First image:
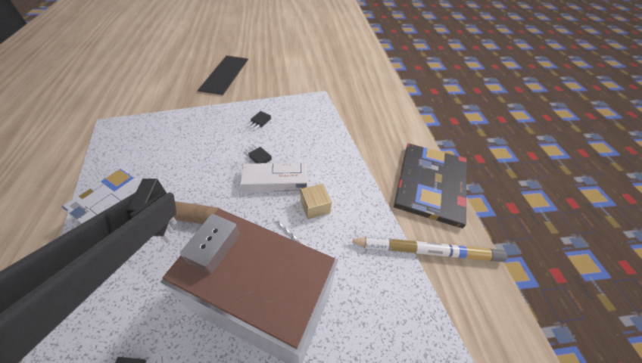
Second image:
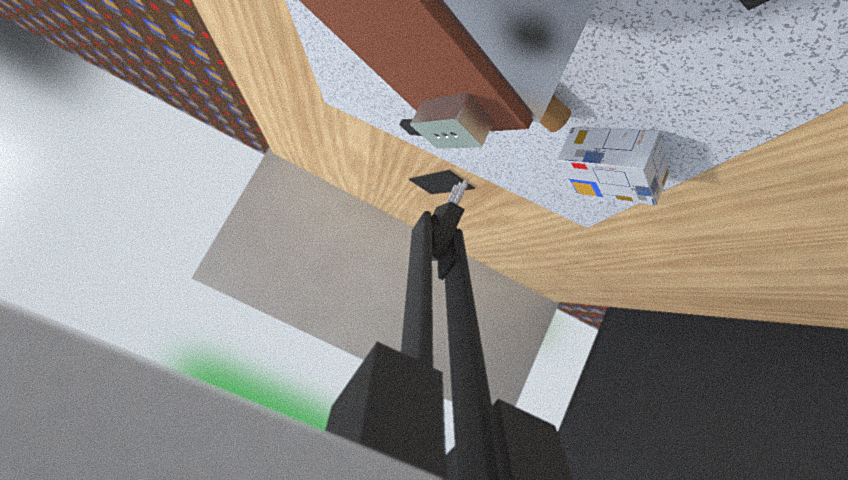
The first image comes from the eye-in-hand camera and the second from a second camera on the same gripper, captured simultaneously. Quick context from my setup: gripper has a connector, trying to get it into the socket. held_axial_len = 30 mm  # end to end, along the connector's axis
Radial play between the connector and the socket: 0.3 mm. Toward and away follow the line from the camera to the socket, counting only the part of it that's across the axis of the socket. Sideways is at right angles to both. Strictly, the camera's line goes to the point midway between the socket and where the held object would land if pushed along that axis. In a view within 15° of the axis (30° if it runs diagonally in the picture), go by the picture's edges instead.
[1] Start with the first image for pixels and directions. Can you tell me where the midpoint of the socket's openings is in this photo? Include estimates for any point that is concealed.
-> (209, 238)

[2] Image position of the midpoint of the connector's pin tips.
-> (171, 231)

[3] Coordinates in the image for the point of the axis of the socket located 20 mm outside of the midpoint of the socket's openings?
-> (198, 218)

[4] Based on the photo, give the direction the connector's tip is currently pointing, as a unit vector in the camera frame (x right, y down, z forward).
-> [-0.03, 0.64, 0.77]

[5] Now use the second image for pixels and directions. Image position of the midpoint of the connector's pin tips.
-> (461, 183)

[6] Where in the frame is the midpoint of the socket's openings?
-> (444, 135)

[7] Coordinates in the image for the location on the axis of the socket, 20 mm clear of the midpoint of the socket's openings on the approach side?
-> (421, 180)

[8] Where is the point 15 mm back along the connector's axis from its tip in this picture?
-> (444, 219)

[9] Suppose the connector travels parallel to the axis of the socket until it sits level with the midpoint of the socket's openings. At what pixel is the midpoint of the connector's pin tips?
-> (478, 150)

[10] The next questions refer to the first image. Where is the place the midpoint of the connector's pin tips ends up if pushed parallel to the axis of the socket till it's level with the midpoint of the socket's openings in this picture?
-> (181, 245)

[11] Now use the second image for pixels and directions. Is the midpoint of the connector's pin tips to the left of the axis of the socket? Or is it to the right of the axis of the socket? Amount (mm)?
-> 14 mm right

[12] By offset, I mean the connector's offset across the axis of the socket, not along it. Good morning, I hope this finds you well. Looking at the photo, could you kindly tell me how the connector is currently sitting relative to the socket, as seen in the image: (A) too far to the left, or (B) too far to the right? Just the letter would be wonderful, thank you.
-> B

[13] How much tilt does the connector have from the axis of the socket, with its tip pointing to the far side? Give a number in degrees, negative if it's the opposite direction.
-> -1

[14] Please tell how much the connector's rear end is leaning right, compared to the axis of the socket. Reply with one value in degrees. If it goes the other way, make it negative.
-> 1

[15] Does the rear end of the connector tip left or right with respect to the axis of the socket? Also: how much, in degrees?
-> 1° right

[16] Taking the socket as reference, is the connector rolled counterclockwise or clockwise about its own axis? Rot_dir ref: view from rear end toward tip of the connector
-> counterclockwise
